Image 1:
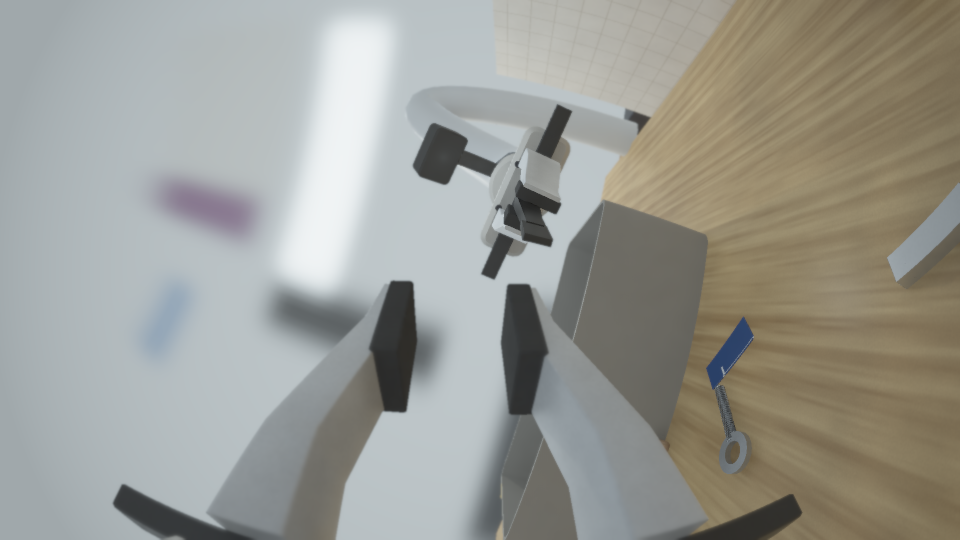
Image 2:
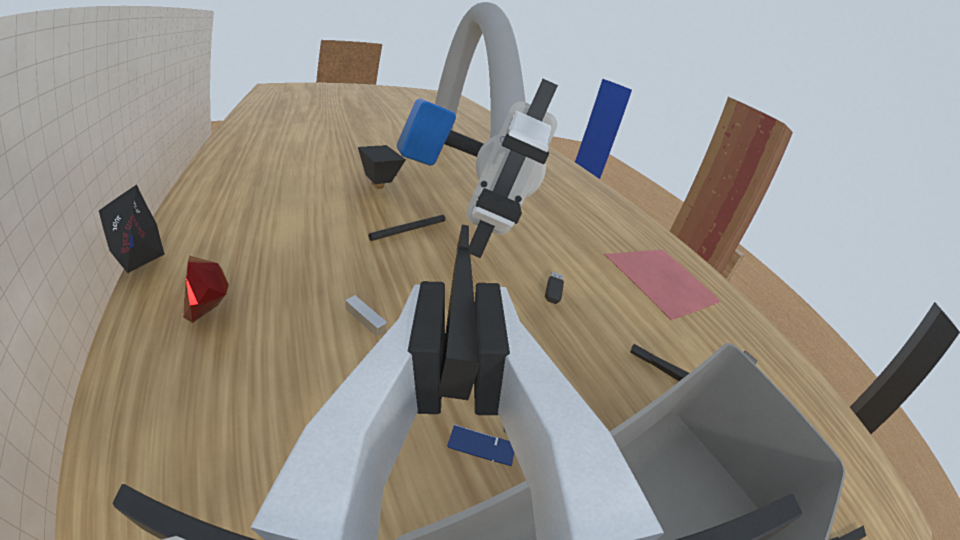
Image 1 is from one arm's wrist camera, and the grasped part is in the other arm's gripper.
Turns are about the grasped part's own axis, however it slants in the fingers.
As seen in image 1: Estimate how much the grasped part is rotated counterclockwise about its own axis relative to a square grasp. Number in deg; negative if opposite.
10
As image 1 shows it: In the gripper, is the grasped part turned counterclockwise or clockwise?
counterclockwise
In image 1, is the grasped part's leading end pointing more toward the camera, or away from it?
toward
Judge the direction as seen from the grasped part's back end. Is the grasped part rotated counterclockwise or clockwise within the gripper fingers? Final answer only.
clockwise
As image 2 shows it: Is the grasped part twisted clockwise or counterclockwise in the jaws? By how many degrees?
clockwise, 10°
